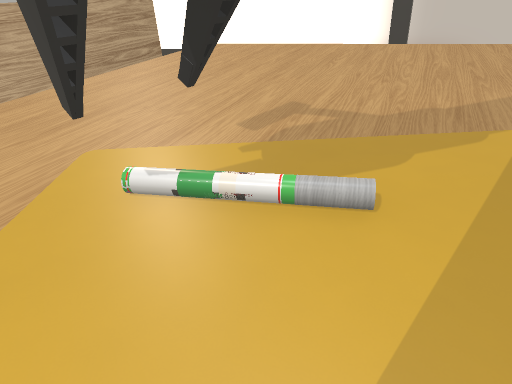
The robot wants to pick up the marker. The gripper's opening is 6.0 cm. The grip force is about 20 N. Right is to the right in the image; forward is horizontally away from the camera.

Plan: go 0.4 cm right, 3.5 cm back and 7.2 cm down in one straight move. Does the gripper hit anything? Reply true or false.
true
